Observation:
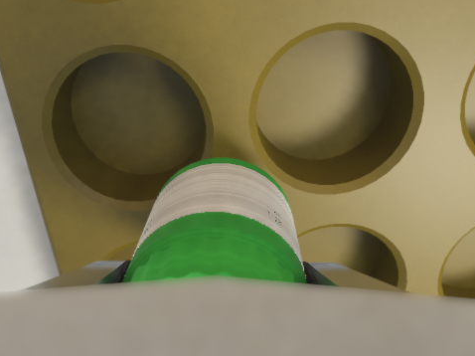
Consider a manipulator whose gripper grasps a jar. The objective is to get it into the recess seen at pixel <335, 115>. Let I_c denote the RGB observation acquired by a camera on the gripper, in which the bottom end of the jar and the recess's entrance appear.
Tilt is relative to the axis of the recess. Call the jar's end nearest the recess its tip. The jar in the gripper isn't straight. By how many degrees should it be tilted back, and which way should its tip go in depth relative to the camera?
4°, tip toward the camera
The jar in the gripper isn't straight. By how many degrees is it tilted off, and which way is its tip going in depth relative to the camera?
4°, tip away from the camera
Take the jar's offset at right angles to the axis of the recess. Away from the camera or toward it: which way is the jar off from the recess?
away
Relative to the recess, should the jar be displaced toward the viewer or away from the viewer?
Toward the viewer
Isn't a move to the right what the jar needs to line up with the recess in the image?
Yes
